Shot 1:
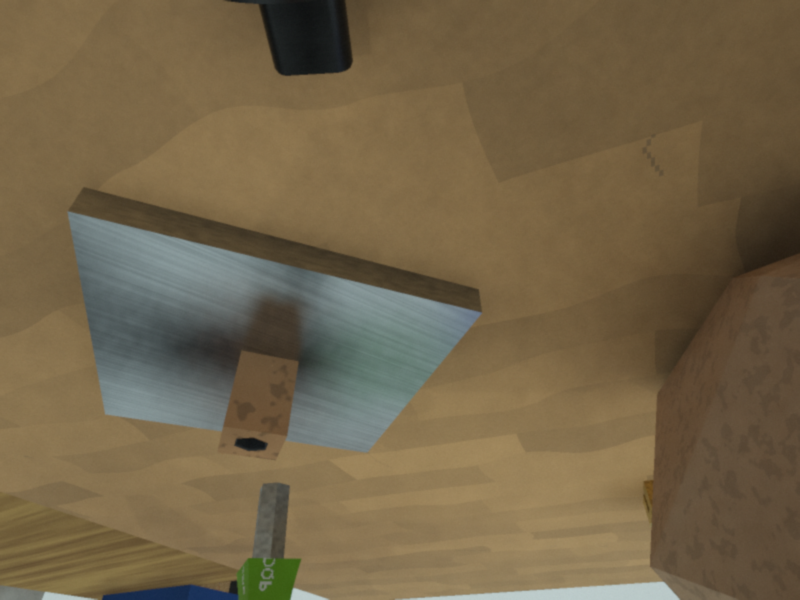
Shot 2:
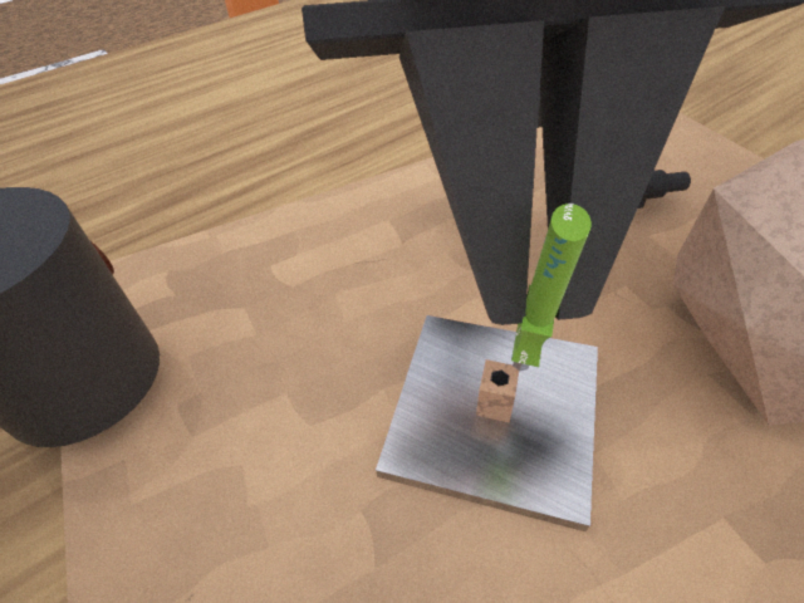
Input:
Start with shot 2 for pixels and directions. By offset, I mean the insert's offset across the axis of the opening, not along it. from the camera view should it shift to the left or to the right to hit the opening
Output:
to the left

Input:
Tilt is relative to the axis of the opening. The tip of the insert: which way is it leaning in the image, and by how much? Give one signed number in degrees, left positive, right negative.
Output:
4°

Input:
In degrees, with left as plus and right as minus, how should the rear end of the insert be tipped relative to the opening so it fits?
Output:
+4°

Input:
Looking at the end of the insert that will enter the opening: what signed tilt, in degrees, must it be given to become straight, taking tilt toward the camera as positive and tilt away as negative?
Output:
3°

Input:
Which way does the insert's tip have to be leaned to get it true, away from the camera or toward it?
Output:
Toward
